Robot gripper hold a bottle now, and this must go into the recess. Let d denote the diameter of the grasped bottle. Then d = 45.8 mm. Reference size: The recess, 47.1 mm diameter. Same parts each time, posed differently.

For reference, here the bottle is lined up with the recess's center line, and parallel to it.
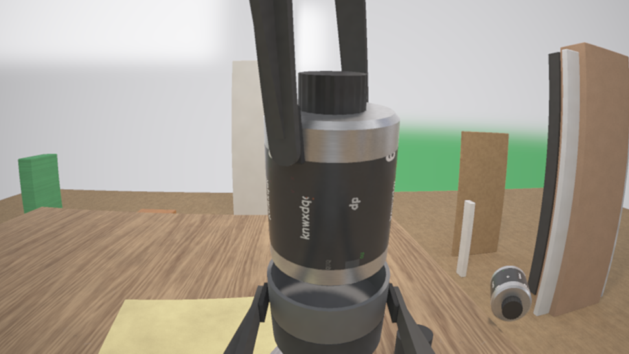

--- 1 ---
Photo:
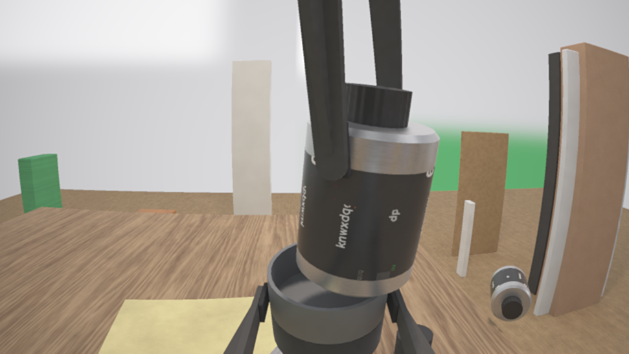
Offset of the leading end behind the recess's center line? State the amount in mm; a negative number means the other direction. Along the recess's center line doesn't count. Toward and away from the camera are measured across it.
-2.1

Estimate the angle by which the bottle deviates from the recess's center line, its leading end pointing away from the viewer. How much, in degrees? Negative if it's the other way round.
-4

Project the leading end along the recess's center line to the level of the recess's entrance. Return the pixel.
[353, 273]

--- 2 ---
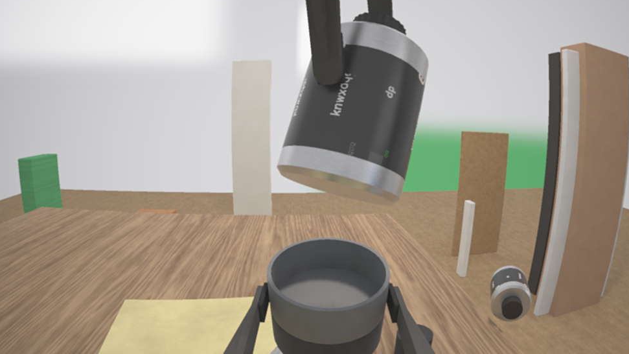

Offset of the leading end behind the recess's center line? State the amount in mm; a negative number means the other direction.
-1.2

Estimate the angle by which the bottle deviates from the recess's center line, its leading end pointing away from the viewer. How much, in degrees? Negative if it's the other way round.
-29

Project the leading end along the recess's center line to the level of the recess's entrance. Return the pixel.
[334, 271]

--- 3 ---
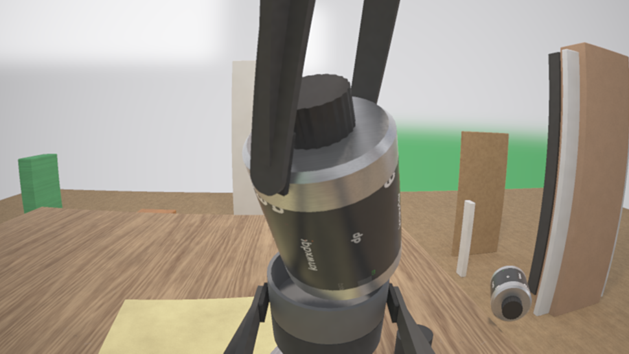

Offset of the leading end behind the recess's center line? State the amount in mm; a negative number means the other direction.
-0.9

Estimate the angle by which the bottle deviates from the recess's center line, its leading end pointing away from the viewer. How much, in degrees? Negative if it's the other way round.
17

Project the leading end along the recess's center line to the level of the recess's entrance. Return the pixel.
[342, 271]

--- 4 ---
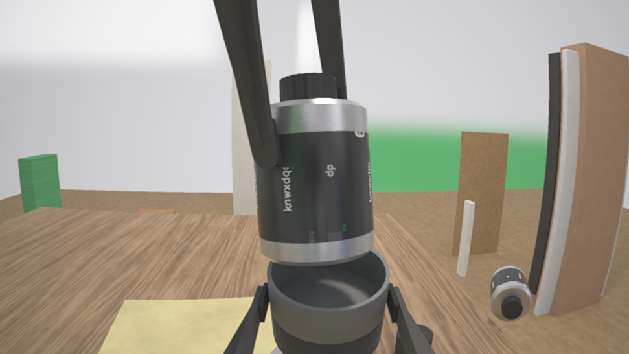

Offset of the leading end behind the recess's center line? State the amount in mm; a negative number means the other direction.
2.2

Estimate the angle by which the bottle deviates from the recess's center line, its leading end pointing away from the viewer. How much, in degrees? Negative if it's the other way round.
-19

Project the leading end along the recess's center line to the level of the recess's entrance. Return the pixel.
[317, 265]

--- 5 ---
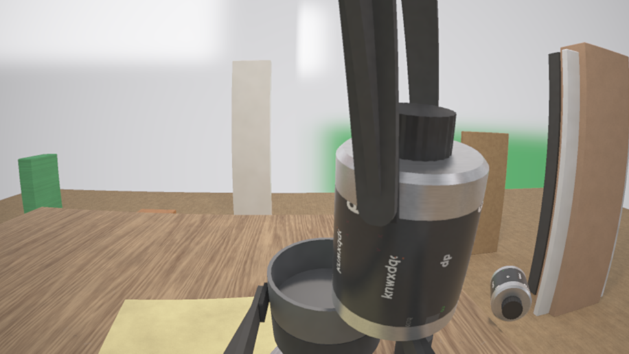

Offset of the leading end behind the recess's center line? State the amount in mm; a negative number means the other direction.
-15.8

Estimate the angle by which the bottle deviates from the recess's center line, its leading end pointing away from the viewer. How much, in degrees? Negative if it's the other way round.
0

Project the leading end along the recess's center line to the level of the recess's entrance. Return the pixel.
[394, 299]

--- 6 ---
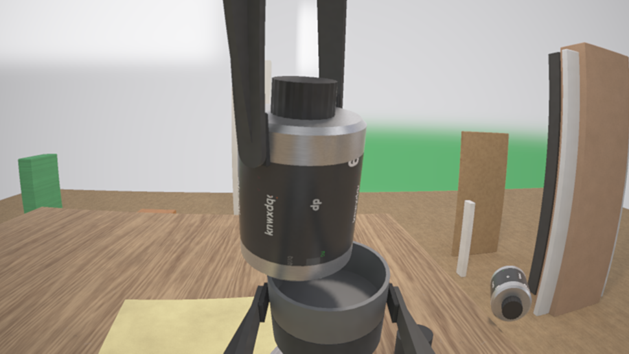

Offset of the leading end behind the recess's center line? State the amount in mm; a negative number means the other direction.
6.3

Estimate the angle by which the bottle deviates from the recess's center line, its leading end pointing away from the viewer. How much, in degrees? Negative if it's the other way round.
1

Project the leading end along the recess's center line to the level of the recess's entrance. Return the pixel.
[296, 260]

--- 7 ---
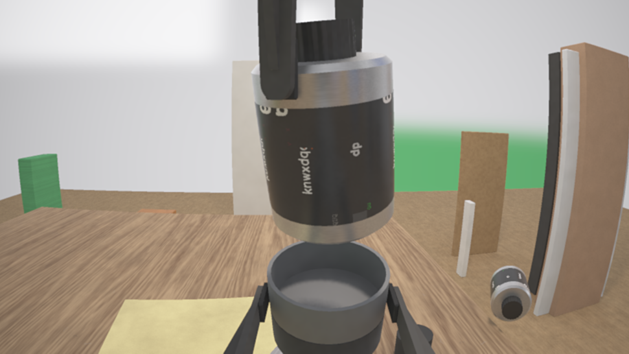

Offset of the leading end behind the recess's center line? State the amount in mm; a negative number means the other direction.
2.2

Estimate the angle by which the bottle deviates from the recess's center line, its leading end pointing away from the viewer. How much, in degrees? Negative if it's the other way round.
3

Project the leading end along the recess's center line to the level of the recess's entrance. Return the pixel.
[331, 266]
